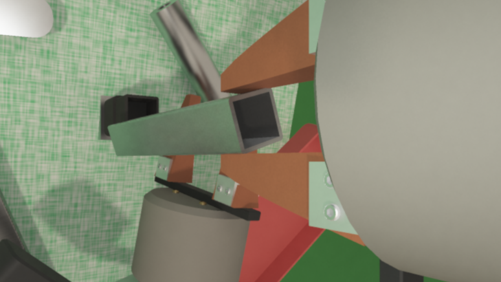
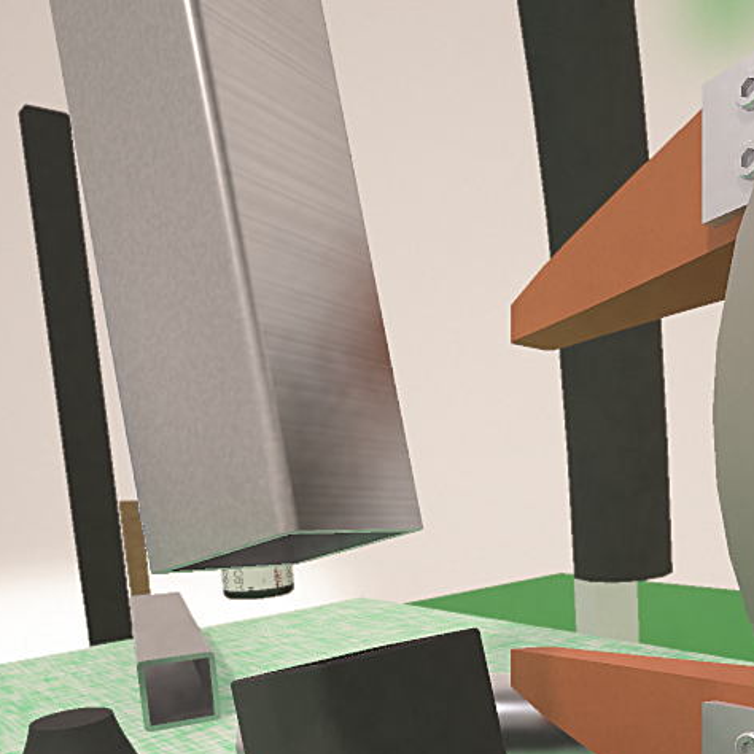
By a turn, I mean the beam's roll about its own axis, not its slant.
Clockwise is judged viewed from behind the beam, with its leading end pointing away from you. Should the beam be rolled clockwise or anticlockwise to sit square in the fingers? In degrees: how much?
Clockwise, 17°
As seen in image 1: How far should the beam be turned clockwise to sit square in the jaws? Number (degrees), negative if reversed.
17
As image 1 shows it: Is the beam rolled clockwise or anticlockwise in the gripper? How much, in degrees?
Anticlockwise, 17°
